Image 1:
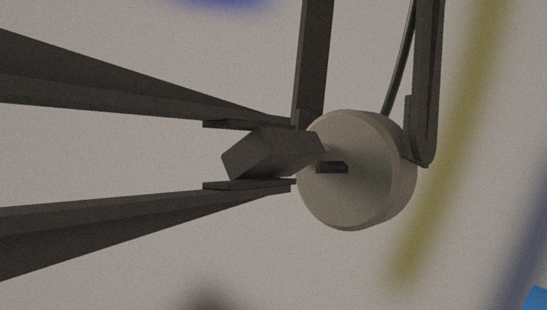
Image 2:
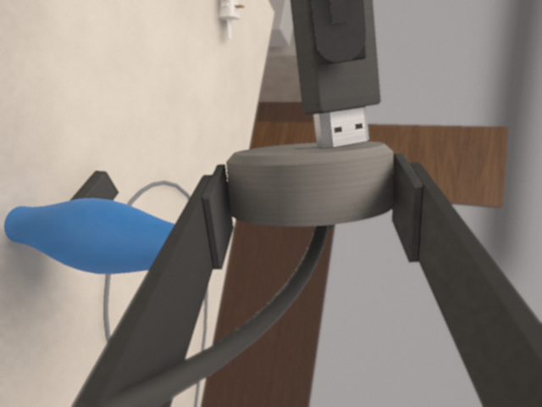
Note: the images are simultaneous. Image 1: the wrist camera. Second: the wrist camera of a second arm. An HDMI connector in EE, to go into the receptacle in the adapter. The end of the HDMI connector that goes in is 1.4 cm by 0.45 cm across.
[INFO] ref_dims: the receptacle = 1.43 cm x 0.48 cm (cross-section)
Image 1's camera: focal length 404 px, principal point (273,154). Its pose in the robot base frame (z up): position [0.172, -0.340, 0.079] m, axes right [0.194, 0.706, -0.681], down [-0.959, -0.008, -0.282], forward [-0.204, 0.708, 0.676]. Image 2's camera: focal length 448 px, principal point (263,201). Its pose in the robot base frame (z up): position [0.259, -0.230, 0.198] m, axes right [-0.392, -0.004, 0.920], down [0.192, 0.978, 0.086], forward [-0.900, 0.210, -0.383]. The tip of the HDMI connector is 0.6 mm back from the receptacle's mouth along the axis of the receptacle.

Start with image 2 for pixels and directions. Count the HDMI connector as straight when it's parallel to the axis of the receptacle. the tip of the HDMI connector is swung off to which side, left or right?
right
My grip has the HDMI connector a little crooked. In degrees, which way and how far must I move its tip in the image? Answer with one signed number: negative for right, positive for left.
3°
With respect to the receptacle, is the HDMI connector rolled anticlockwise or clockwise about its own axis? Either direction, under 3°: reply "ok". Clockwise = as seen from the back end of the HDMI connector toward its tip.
anticlockwise
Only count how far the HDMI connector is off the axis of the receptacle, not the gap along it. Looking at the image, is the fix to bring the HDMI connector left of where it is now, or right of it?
The fix is to bring it left.
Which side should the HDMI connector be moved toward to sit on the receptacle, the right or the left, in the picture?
left
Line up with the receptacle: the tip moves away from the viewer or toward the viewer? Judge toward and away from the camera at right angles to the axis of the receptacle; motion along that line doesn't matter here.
away
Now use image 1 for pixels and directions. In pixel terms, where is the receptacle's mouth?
(331,167)
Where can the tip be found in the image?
(315,154)
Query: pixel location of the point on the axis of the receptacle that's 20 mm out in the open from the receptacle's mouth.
(298,170)
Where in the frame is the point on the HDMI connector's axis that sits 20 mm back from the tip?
(285,154)
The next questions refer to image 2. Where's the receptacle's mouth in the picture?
(320,147)
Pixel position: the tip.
(345,144)
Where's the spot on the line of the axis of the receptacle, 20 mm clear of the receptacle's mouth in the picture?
(316,71)
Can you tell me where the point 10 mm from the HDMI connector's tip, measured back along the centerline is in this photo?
(341,105)
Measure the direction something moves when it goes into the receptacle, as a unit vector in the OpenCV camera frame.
[0.07, 0.98, 0.18]
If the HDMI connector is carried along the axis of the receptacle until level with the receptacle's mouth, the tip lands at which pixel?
(345,147)
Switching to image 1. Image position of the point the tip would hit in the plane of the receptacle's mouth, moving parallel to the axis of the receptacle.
(316,154)
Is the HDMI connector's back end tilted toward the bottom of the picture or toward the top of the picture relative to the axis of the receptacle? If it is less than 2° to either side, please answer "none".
none
